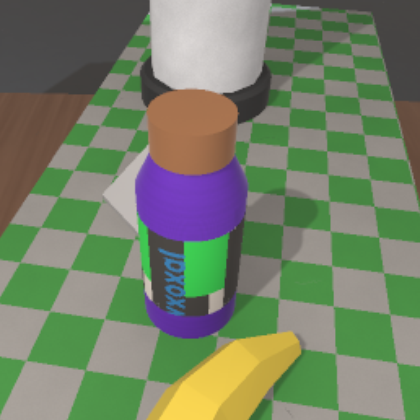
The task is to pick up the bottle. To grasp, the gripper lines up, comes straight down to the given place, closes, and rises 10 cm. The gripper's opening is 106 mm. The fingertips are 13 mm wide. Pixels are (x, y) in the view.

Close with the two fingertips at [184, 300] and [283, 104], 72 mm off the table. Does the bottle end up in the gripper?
No
